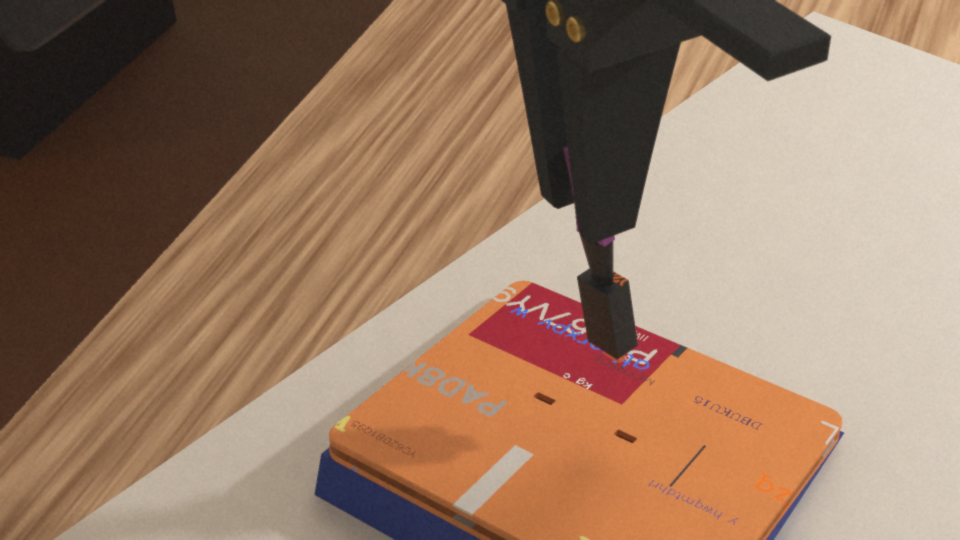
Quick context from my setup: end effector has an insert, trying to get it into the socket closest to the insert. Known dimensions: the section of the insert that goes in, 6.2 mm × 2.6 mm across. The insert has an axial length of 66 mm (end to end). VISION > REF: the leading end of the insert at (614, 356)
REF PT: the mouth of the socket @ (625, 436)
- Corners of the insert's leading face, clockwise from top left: (603, 353), (610, 349), (626, 358), (619, 363)
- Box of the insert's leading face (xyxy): [603, 349, 626, 363]
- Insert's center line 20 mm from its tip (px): (605, 299)
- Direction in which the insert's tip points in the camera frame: [0.17, 0.79, 0.59]
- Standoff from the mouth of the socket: 28.9 mm
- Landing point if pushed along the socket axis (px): (605, 437)
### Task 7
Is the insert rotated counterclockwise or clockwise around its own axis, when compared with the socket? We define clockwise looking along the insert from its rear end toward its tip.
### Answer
Clockwise
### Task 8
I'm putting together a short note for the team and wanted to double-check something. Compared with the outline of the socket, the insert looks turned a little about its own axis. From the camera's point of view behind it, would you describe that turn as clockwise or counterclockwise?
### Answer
Clockwise
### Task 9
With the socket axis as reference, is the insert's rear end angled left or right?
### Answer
Left
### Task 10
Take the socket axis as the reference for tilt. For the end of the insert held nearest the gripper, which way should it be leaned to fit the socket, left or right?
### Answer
right
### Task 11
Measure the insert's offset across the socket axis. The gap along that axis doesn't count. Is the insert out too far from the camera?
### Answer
No
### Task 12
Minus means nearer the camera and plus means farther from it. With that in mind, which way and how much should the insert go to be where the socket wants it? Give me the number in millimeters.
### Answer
+1.5 mm
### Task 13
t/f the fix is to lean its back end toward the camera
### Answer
false
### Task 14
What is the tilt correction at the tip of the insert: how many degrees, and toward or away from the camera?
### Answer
5° toward the camera
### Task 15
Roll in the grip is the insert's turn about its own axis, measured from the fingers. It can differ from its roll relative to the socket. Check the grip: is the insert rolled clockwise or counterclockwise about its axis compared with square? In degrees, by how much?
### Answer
9° counterclockwise
